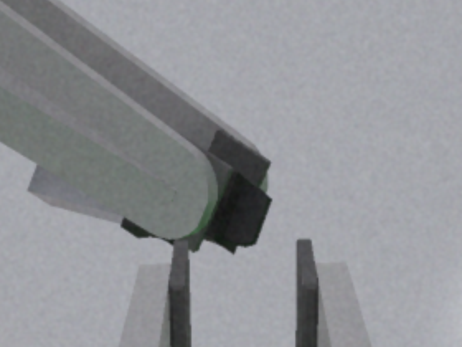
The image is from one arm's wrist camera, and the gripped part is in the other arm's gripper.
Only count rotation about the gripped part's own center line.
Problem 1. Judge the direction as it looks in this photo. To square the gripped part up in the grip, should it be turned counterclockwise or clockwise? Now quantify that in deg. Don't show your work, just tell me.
27° counterclockwise
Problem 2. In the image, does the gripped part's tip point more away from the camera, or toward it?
toward
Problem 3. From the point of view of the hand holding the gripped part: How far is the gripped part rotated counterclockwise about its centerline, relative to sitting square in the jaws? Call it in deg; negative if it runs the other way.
+27
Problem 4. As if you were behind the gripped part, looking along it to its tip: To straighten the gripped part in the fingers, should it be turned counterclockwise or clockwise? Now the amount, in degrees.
27° clockwise
